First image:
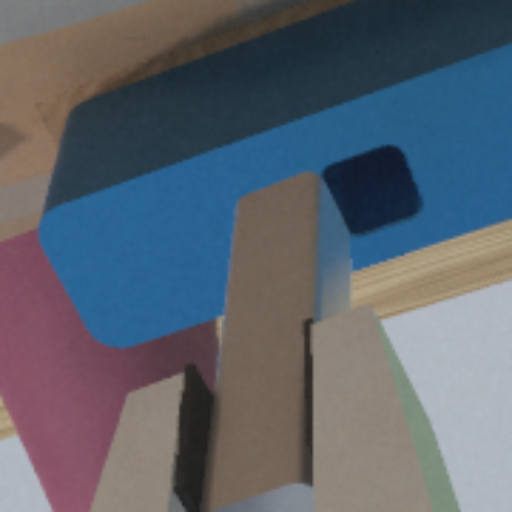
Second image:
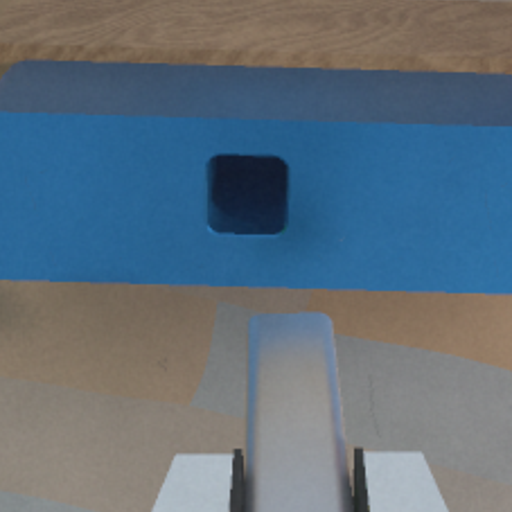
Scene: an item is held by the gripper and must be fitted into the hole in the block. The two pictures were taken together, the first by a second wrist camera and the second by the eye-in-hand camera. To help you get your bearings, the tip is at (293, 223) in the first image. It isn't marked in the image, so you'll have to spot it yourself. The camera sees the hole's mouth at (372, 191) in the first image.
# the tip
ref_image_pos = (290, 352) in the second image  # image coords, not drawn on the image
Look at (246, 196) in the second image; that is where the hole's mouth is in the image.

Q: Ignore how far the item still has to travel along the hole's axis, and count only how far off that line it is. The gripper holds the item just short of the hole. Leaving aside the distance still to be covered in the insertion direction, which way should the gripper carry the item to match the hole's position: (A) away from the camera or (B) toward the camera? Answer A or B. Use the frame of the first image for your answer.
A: A

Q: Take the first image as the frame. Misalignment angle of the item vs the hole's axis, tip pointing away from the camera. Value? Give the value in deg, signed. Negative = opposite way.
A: 1

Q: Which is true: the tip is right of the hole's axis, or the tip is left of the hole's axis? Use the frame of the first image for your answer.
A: left

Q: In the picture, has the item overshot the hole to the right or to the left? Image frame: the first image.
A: It has overshot to the left.

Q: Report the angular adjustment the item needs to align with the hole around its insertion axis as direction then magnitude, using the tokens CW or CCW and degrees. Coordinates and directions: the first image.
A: CW 3

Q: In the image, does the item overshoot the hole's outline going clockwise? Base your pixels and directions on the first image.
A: No.

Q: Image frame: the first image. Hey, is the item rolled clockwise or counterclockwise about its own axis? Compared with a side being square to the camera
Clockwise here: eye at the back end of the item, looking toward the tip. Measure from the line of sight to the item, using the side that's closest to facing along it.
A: counterclockwise

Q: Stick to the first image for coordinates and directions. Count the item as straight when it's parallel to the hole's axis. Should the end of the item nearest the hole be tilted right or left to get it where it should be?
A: left

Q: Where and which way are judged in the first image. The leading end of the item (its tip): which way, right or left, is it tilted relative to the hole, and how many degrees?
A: Right, 2°
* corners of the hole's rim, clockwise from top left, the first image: (317, 170), (398, 142), (426, 212), (347, 239)
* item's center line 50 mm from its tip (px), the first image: (282, 446)
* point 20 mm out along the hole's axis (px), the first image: (379, 259)
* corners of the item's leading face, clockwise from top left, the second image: (246, 314), (333, 312), (332, 389), (248, 391)
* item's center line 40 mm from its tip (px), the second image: (296, 497)
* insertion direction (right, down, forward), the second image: [0.01, -0.52, 0.85]
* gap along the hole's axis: 28.3 mm
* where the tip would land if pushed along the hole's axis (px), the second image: (290, 282)
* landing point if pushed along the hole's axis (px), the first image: (291, 128)
